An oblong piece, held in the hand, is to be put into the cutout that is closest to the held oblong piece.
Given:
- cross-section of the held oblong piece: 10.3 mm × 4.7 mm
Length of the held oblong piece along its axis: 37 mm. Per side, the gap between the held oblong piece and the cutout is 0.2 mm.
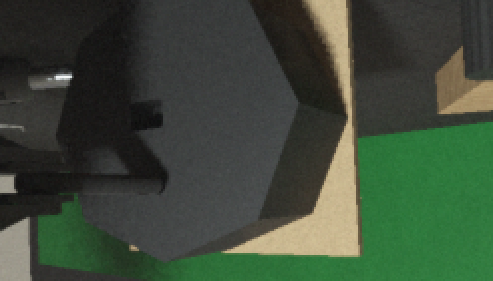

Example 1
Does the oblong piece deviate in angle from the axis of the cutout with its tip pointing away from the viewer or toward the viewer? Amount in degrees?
17.0 deg toward
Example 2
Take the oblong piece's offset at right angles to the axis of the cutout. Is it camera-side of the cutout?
Yes.
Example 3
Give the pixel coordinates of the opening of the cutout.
[149, 185]
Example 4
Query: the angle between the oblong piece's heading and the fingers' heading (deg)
17.0
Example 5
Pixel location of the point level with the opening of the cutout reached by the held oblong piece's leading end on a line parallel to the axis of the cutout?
[154, 184]
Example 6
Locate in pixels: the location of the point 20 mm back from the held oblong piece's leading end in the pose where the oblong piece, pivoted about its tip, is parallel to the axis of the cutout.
[102, 184]
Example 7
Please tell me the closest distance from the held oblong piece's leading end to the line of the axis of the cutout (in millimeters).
2
